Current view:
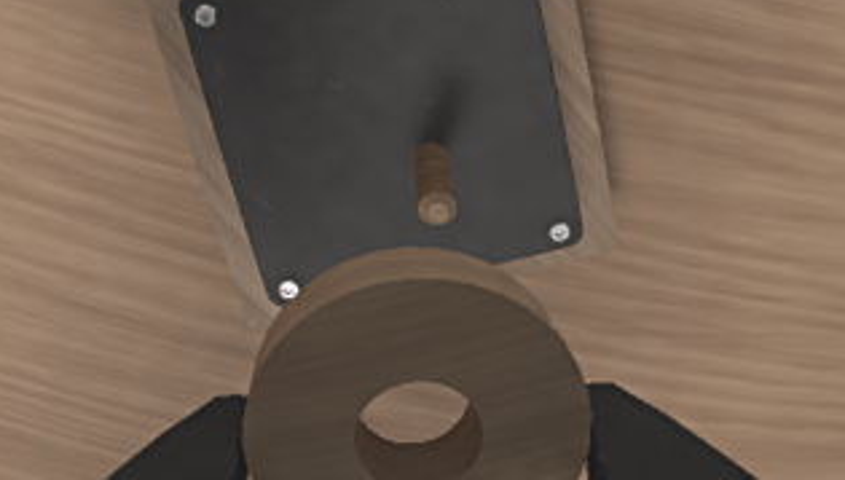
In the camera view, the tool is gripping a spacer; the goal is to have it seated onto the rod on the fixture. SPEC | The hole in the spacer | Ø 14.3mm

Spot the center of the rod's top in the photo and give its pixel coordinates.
(438, 212)
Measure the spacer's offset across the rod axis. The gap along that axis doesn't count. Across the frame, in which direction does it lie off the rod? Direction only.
left
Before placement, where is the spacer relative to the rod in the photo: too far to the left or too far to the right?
It's too far to the left.
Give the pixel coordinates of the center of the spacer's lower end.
(411, 393)
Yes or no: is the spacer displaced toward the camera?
Yes
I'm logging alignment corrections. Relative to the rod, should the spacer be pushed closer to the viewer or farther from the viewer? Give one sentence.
It should be pushed farther from the viewer.
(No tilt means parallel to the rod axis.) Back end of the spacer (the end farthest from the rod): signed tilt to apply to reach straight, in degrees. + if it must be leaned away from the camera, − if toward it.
15°
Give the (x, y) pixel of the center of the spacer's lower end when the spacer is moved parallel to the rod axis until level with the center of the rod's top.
(395, 151)
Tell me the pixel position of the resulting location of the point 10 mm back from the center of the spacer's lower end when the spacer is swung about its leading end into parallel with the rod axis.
(415, 444)
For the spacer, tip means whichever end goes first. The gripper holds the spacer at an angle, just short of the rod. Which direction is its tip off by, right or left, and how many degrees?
Left, 2 degrees
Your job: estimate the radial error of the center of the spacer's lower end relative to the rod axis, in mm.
15.3
